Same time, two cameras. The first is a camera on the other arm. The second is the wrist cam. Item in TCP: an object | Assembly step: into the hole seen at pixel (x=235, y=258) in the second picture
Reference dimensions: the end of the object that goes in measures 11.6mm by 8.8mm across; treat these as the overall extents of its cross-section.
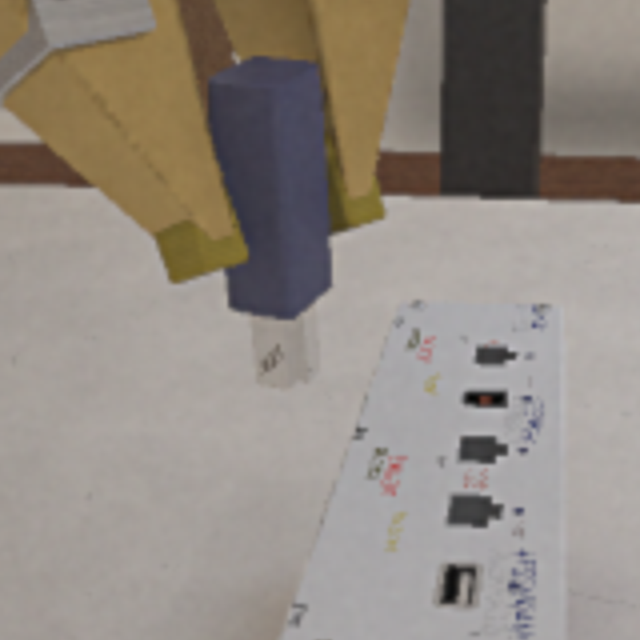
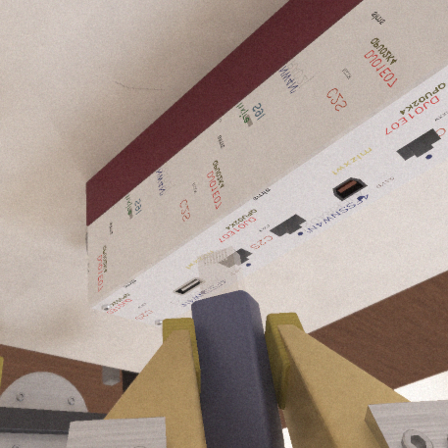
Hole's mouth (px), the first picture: (469, 510)
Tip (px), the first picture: (288, 373)
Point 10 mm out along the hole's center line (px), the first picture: (469, 458)
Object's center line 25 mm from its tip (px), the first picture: (277, 244)
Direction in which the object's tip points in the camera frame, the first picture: [0.01, 0.83, 0.56]
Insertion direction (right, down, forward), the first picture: [0.00, 0.89, 0.45]
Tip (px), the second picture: (218, 255)
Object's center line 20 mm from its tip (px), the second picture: (227, 320)
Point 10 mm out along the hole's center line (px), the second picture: (241, 280)
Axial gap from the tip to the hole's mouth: 18.5 mm
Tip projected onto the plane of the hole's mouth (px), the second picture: (206, 208)
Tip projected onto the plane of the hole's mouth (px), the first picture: (292, 465)
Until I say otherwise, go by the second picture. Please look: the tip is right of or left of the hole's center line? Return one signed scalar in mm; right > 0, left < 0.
-5.4
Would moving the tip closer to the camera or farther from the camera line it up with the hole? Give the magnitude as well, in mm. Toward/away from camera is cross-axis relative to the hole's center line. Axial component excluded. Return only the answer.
37.2 mm farther
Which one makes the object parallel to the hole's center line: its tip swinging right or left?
Left
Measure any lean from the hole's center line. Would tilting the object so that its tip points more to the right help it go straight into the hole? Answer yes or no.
no
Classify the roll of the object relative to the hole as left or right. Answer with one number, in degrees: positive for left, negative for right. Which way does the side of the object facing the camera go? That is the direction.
-17
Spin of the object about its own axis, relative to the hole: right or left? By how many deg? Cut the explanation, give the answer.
17° right
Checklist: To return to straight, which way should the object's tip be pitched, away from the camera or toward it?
The tip should be pitched 4° away from the camera.
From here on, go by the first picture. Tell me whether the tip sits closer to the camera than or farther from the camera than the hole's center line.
Farther
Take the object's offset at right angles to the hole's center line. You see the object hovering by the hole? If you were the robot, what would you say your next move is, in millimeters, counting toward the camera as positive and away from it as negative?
+19.8 mm
